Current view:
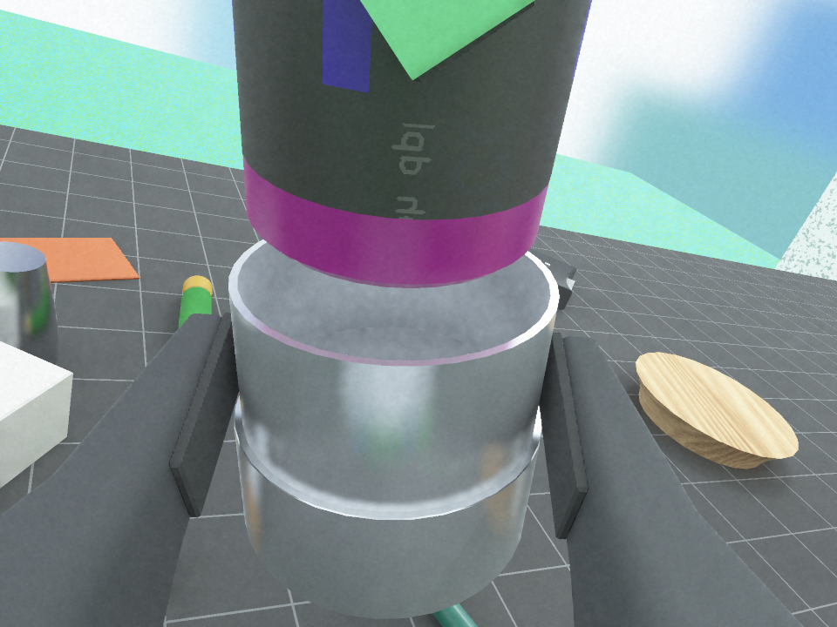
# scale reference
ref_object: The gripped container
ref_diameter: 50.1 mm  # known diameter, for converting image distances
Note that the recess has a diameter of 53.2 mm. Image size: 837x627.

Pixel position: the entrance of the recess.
[395, 273]
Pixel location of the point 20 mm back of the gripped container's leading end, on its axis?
[403, 101]
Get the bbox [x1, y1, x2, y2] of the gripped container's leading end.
[259, 163, 523, 288]
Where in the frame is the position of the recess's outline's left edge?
[241, 267]
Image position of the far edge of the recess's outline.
[397, 217]
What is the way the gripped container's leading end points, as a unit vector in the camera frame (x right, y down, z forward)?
[-0.09, 0.81, 0.58]
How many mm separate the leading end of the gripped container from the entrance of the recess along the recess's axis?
8.1 mm
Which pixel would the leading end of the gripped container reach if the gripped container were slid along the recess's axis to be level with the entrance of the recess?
[392, 257]
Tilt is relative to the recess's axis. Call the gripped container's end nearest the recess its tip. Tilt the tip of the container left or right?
Right
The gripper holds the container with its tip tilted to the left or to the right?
The tip is tilted to the left.
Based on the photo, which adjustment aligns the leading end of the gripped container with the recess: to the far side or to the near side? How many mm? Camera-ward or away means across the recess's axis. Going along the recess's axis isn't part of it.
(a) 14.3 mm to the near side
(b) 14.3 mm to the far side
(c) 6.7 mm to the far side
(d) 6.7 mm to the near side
d
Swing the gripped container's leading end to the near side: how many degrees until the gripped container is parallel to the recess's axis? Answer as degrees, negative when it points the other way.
6
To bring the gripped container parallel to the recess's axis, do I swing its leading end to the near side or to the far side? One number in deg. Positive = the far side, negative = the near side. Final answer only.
-6
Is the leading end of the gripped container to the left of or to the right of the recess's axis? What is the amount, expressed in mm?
left, 0.8 mm
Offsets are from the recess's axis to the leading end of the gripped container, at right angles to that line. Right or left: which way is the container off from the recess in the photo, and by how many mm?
Left, 0.8 mm
